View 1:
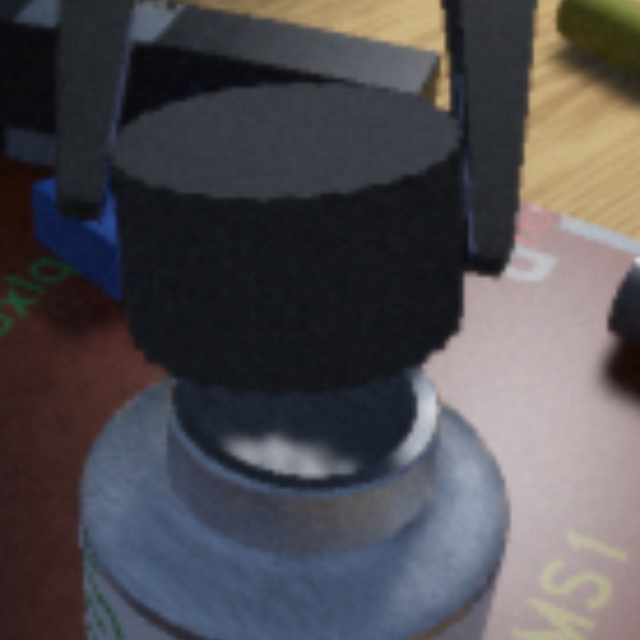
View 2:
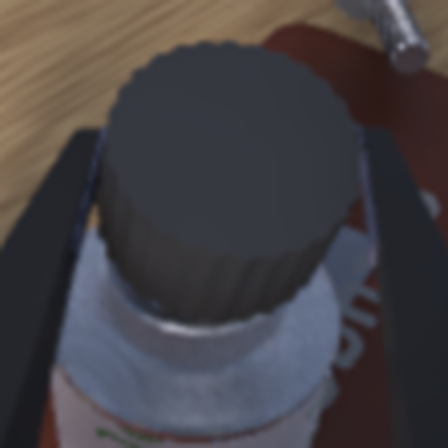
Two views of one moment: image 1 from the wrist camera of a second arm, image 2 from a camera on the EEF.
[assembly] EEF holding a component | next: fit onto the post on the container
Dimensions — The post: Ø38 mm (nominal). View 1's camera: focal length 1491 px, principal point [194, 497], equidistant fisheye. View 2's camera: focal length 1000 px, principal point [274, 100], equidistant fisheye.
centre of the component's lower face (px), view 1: [295, 314]
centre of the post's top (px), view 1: [305, 397]
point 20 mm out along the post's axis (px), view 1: [315, 280]
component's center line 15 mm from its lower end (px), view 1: [289, 209]
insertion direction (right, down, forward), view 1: [-0.02, 0.71, 0.71]
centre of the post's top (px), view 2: [198, 254]
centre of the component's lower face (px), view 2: [212, 216]
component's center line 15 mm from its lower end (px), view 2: [226, 174]
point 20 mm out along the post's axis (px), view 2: [203, 184]
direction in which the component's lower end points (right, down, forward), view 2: [-0.22, 0.59, 0.78]
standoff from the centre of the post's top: 13.3 mm
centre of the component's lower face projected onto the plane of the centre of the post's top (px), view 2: [208, 261]
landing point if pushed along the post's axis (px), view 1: [289, 389]
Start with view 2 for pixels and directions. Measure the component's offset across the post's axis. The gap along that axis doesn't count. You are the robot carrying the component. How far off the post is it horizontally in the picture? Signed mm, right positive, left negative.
+2.1 mm
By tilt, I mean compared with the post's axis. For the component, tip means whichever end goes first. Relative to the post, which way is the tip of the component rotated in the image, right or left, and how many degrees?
Left, 7 degrees
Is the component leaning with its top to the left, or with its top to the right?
Top to the right
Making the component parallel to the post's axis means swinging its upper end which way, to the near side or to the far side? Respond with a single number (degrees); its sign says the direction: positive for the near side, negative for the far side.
-12
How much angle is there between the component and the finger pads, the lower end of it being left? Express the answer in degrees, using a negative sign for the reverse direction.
12
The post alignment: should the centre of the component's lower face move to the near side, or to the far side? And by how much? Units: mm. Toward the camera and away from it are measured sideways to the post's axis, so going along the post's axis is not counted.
1.5 mm to the far side
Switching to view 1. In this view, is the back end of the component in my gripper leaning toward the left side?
Yes
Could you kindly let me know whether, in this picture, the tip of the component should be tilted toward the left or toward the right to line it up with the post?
The tip should be tilted toward the left.
